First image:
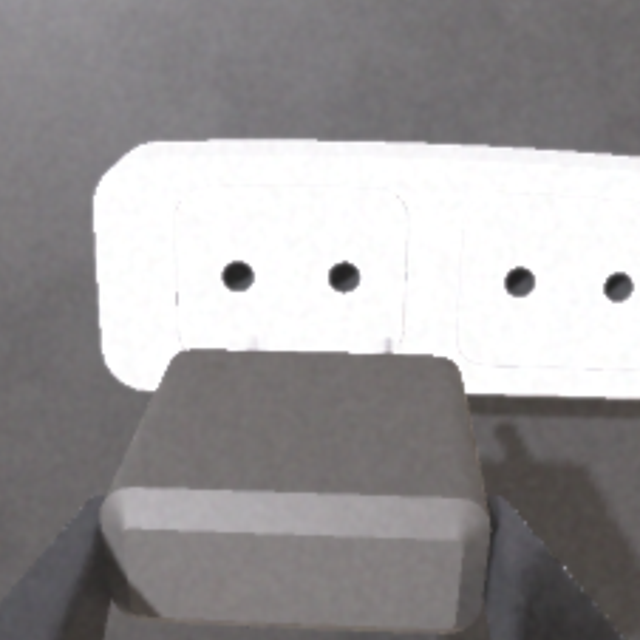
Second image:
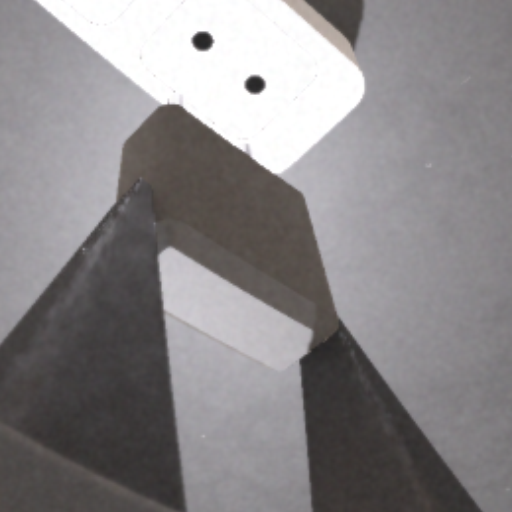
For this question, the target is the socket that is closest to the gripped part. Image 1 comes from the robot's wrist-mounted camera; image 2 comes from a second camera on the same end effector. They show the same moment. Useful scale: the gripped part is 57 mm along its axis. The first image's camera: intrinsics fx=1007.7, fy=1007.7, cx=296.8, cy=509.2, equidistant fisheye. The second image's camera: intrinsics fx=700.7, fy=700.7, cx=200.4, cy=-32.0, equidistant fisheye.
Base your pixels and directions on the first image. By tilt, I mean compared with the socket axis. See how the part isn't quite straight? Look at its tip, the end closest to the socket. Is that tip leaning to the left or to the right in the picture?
Right
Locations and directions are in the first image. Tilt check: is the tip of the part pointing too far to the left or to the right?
right
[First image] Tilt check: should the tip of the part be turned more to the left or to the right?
left
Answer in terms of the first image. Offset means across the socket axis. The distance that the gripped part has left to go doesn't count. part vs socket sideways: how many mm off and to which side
4.5 mm, right
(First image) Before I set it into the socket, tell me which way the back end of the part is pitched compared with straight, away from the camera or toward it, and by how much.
Away from the camera by 2°
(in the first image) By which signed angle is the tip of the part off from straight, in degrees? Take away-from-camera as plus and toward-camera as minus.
-2°
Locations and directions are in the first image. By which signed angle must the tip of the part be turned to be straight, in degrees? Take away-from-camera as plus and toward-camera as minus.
+2°
